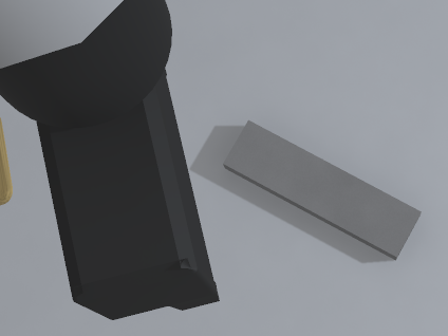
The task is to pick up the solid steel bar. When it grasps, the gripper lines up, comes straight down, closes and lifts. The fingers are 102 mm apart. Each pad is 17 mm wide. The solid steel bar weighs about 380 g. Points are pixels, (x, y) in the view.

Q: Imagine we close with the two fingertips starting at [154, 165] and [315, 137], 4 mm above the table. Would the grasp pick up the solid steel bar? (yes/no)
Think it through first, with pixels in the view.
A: Way in: clear.
The fingers overlap it by 8 mm from their tips.
They meet a corner or a slope.
That's too steep for friction to hold.
Answer: no
